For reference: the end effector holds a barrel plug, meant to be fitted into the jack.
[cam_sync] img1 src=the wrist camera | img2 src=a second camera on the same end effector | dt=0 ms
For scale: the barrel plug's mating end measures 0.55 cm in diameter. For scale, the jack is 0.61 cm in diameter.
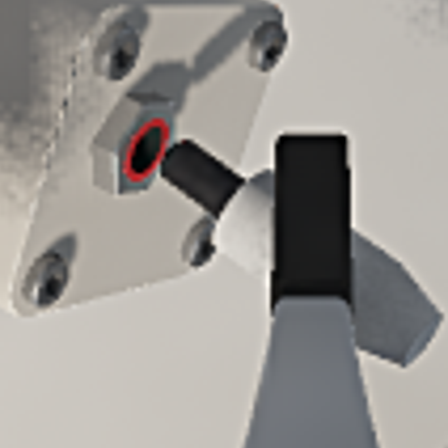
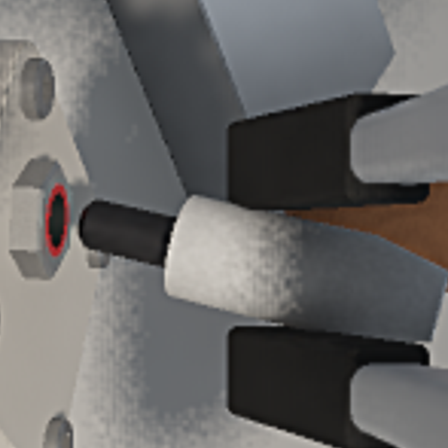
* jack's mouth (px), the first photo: (147, 150)
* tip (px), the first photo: (171, 155)
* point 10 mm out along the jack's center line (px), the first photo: (216, 185)
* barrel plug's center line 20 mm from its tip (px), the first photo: (305, 254)
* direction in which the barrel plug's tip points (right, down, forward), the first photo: [-0.76, -0.56, 0.33]
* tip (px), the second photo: (84, 222)
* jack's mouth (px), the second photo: (57, 220)
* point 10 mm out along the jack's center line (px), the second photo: (148, 225)
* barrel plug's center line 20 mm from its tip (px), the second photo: (268, 266)
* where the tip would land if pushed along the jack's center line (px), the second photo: (59, 220)
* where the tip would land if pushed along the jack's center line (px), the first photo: (152, 145)
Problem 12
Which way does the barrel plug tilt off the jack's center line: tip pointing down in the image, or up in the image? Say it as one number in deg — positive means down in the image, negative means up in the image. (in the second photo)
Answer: -10
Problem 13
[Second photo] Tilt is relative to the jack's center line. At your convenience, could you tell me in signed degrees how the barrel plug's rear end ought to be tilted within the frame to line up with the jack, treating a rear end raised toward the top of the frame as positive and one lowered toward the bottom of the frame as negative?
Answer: +10°
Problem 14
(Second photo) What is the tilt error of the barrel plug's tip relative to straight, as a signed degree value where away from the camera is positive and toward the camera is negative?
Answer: +3°
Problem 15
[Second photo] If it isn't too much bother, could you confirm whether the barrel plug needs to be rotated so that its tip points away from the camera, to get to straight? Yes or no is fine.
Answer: No
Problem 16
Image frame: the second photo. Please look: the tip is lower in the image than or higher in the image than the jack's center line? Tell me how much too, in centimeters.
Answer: 0.00 cm
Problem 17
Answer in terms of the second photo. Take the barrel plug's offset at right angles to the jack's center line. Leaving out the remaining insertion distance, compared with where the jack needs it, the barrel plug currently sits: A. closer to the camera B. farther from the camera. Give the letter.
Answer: B
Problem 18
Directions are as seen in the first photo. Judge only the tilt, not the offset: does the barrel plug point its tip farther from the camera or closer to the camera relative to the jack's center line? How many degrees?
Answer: 5° closer
